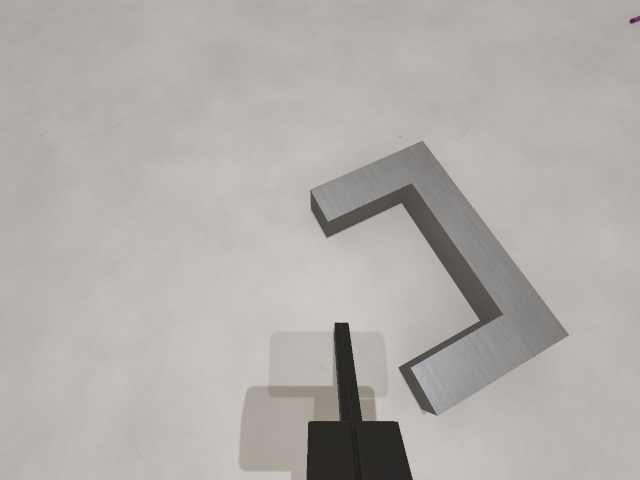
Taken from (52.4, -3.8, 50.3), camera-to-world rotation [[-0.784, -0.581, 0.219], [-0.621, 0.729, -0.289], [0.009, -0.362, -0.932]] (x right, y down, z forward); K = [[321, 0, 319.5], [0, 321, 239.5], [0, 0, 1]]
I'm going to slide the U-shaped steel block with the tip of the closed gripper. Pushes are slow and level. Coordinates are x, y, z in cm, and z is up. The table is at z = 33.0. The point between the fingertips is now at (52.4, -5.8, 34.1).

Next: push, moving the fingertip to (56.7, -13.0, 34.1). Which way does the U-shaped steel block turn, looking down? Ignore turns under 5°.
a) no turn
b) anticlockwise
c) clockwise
c
